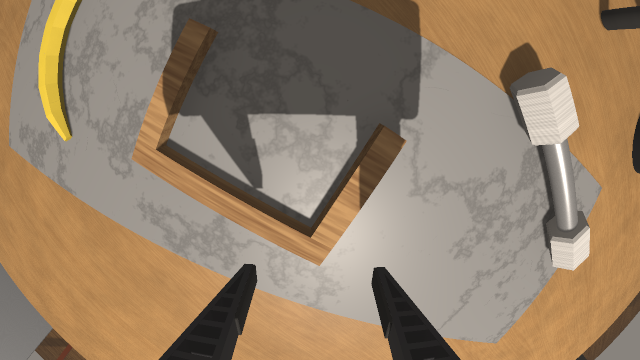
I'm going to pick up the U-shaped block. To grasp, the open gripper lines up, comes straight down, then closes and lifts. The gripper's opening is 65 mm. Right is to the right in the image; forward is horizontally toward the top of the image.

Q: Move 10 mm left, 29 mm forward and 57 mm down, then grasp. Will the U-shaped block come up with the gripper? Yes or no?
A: No

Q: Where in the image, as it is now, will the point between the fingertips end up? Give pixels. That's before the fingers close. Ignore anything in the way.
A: [301, 191]

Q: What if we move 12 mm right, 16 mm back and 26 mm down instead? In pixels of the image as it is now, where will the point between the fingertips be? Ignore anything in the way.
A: [332, 270]

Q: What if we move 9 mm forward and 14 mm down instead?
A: [314, 248]
